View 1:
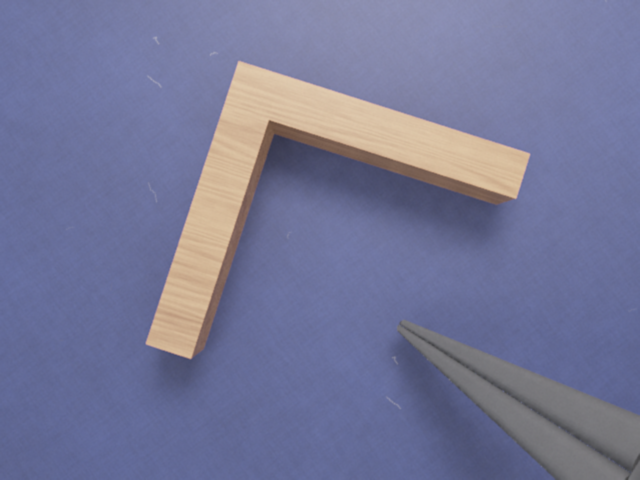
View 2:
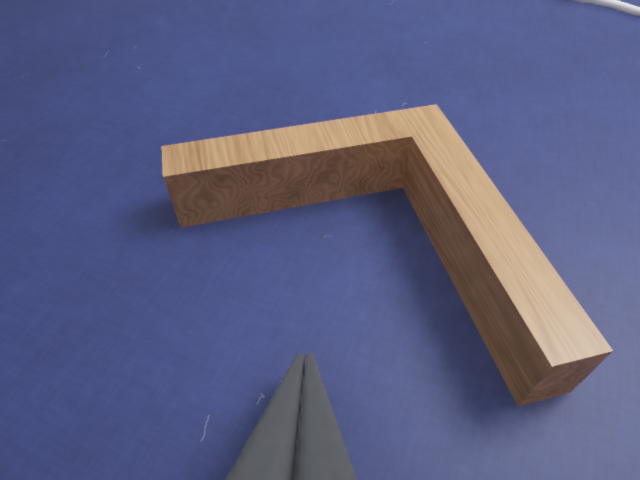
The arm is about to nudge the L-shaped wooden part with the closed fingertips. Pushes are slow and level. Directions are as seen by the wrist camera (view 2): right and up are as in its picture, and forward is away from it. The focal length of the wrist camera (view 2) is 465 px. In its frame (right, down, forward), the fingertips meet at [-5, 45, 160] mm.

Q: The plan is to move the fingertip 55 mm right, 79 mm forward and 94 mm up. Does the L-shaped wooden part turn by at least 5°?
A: No.

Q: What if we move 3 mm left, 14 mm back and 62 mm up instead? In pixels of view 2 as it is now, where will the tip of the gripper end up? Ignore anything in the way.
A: [293, 186]

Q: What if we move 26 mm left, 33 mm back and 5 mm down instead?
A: [204, 424]
